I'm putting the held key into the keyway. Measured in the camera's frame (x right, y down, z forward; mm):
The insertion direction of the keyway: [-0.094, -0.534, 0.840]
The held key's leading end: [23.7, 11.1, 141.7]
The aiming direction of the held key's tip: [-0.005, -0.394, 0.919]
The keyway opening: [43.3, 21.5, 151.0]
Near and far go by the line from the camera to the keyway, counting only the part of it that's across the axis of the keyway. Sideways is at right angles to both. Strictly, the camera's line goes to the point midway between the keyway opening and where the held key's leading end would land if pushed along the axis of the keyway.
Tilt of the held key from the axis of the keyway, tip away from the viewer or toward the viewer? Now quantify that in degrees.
11° away

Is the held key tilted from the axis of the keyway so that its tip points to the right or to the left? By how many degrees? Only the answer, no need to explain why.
1° right

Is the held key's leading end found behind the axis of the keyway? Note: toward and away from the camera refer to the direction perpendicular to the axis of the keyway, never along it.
No

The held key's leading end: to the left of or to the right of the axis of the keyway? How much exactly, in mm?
12 mm left
